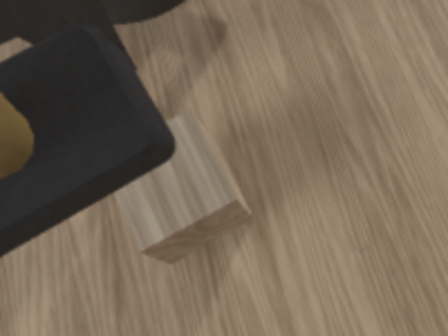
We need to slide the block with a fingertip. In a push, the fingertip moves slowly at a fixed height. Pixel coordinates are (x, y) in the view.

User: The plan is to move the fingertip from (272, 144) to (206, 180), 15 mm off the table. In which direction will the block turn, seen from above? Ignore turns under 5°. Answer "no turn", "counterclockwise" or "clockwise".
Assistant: no turn
